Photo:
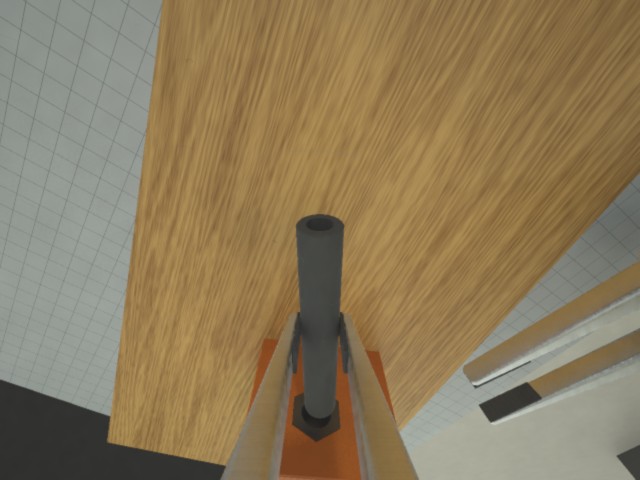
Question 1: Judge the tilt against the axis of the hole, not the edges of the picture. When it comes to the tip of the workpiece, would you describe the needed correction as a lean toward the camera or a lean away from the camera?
Toward

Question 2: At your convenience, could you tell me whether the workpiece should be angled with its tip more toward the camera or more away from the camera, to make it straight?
Toward

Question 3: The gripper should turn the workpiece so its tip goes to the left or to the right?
So the tip goes to the left.

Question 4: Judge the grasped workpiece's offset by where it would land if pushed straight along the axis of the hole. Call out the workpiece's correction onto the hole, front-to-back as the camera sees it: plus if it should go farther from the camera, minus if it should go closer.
+5 mm

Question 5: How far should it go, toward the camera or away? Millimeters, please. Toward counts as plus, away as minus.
-5 mm
